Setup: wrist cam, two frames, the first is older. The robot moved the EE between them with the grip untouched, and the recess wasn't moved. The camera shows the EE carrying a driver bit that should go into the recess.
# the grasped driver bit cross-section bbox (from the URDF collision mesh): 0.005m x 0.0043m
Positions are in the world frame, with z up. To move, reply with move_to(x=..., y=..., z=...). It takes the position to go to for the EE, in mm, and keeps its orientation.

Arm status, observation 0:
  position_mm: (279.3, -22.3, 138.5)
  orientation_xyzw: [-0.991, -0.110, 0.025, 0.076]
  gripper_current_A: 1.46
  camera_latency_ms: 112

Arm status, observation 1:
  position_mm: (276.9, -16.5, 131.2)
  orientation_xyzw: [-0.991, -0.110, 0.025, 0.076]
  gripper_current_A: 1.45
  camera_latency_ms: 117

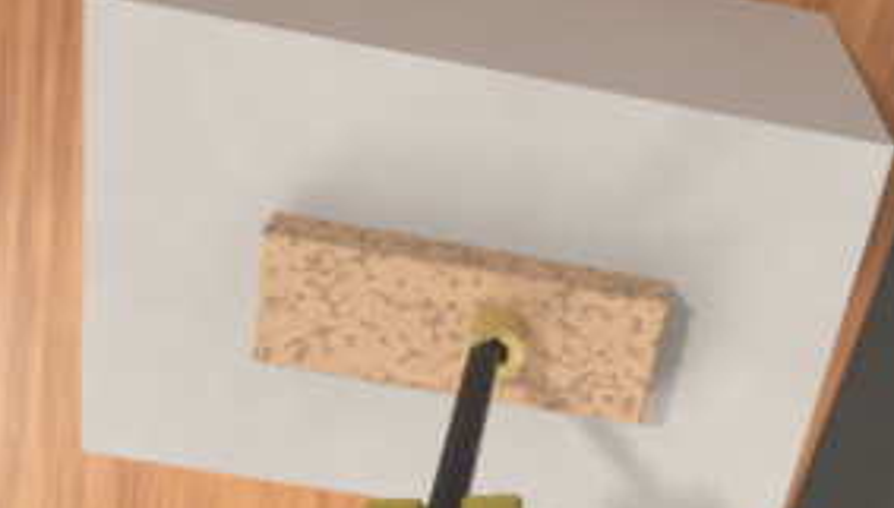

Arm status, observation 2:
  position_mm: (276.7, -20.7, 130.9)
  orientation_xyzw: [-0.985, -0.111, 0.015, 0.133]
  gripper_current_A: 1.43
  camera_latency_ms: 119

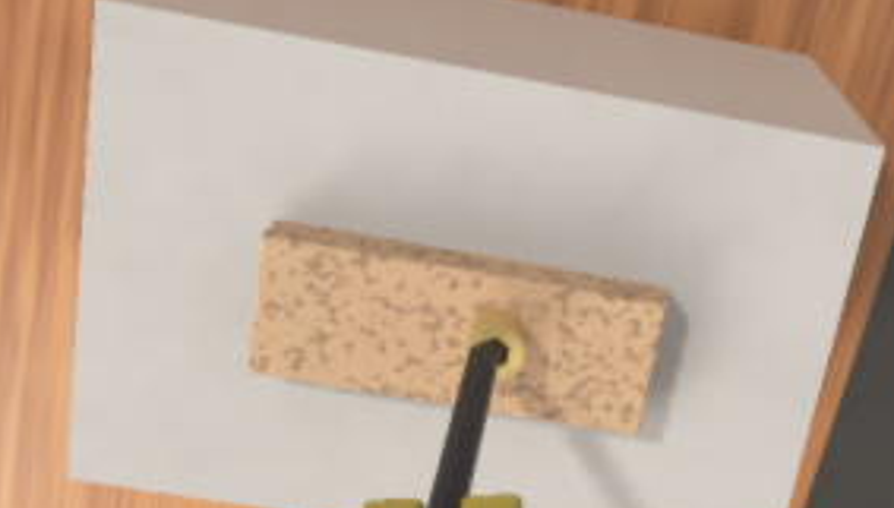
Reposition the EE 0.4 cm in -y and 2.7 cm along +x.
move_to(x=303.7, y=-24.7, z=130.9)

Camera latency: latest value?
119 ms

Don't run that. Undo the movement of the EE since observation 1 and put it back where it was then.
move_to(x=276.9, y=-16.5, z=131.2)

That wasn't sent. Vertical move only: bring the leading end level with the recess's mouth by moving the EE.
move_to(x=276.7, y=-20.7, z=130.5)
